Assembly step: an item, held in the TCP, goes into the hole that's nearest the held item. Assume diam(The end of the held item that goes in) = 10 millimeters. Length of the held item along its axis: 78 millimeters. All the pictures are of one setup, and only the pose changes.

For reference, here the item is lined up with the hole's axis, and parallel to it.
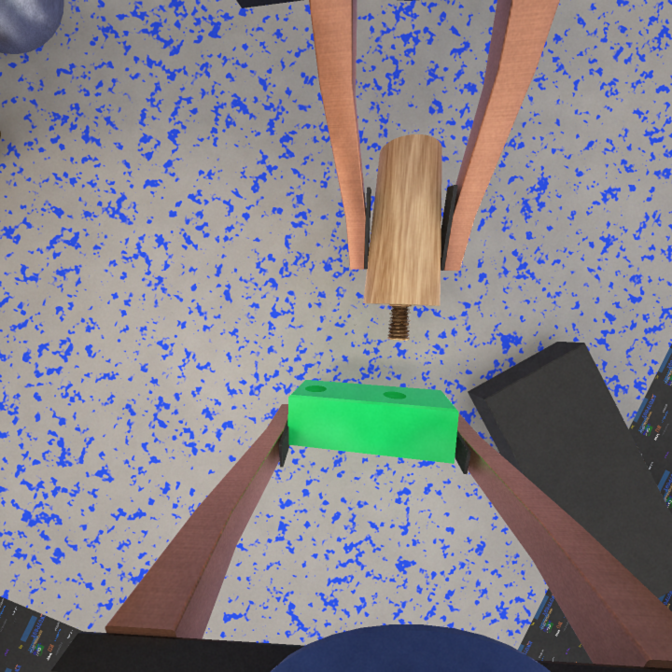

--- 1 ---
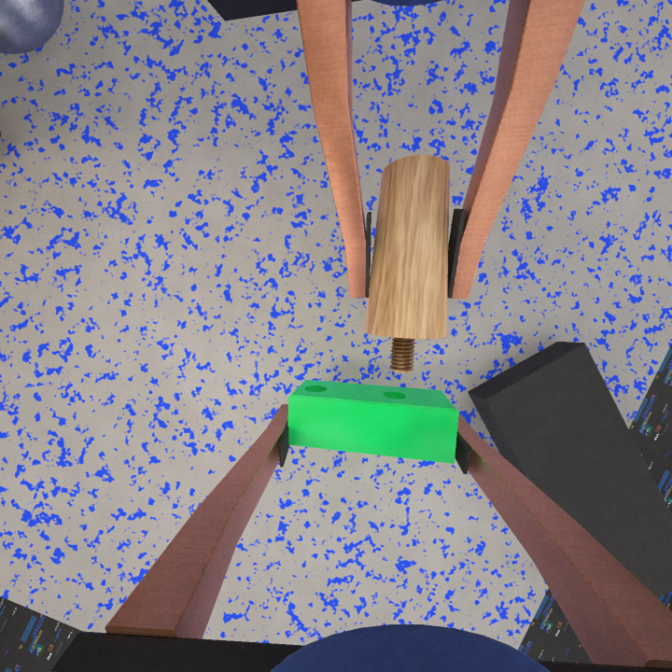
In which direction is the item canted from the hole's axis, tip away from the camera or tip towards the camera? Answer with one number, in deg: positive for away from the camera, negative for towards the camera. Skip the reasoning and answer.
1
